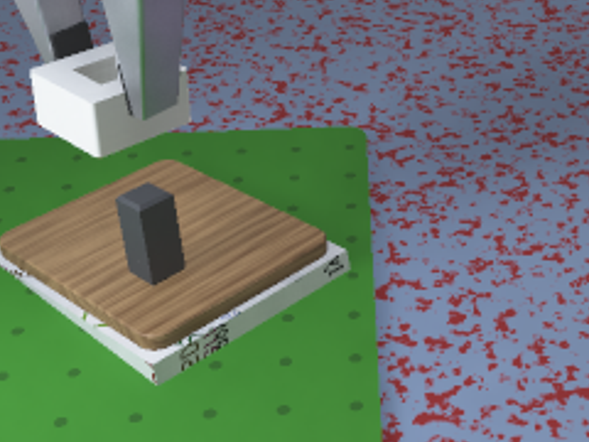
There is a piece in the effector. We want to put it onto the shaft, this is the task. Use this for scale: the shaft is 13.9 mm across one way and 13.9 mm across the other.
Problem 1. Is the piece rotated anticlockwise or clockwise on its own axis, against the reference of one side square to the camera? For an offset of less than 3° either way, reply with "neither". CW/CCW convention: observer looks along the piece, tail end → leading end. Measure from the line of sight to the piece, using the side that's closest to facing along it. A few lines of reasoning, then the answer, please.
Across its leading end, its midline runs from (66, 141) to (160, 105)
Square to the camera, that would run from (57, 129) to (170, 116)
So it's rolled about 31° anticlockwise
=> Anticlockwise

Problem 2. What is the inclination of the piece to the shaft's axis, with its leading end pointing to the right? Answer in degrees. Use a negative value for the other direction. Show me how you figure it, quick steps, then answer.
Leading end at (114, 122)
10 mm back along its center line: (111, 94)
If it were straight, that would be at (109, 94)
The difference has a component of 1.9 px to the right
At about 3.2 px/mm, that's 1.9 / 3.2 = 0.6 mm
Its tail end leans asin(0.6 / 10) = 3° that way, so its leading end points to the left
=> -3
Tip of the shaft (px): (143, 193)
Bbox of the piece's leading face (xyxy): [35, 89, 193, 159]
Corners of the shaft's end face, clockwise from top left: (120, 195), (148, 181), (167, 192), (139, 205)
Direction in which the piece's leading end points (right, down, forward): [-0.01, 0.90, 0.44]
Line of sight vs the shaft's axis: 62°
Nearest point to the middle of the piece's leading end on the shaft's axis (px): (130, 120)
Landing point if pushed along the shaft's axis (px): (128, 195)
